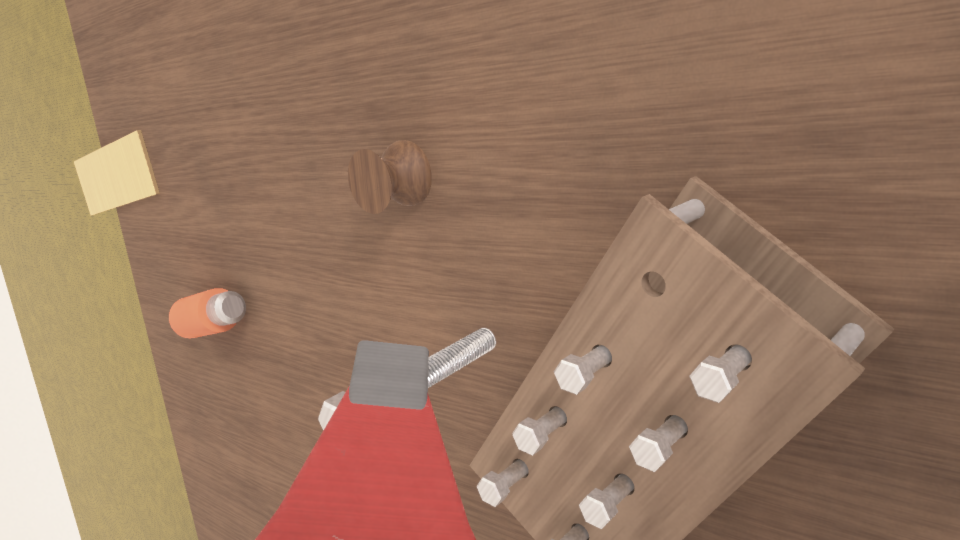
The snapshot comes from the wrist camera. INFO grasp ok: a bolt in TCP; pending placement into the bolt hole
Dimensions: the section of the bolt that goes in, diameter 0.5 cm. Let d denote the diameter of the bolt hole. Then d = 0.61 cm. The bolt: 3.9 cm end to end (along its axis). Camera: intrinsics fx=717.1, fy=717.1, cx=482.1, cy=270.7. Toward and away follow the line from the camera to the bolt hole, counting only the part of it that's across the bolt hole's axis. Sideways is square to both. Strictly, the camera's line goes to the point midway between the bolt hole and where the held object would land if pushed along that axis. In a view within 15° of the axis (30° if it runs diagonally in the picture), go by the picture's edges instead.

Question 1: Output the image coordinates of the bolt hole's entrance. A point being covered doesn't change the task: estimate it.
[653, 284]
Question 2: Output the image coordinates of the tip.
[487, 338]
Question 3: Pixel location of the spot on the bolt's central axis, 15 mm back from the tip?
[436, 368]
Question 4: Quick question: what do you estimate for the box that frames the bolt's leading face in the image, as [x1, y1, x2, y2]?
[477, 327, 496, 349]
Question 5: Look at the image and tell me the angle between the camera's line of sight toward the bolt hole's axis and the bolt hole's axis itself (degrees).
32.8°
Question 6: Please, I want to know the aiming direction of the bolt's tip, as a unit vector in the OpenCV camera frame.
[0.64, -0.30, 0.71]
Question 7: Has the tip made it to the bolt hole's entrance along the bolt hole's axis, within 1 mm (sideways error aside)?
no
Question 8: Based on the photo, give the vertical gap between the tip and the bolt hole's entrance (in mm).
42 mm
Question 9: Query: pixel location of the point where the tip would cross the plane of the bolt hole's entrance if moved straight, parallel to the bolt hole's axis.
[597, 281]
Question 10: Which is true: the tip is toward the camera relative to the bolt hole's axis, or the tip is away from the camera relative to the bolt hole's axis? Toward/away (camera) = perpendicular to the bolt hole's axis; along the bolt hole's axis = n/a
away
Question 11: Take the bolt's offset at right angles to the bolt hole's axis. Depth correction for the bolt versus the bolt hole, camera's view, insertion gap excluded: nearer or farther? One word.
nearer
